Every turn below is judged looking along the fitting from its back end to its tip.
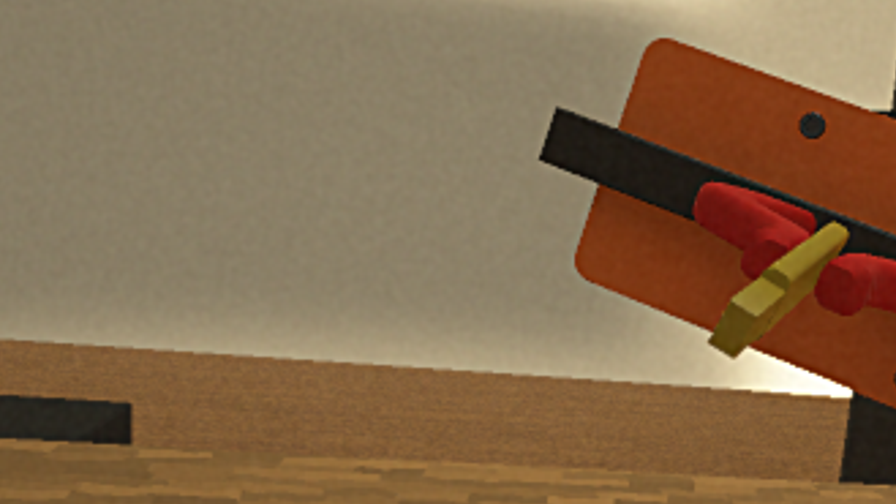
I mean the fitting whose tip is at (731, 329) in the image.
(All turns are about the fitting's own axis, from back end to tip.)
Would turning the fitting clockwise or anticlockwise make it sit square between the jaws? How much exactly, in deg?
10 degrees clockwise
